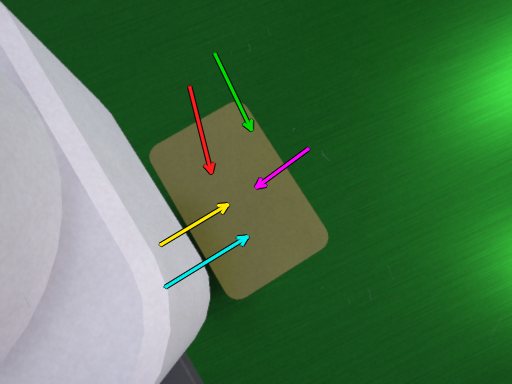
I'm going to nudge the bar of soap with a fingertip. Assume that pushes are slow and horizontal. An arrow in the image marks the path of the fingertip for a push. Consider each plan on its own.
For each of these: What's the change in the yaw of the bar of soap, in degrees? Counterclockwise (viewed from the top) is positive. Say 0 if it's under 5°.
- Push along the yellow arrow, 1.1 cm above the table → 0
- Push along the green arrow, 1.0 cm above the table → -12
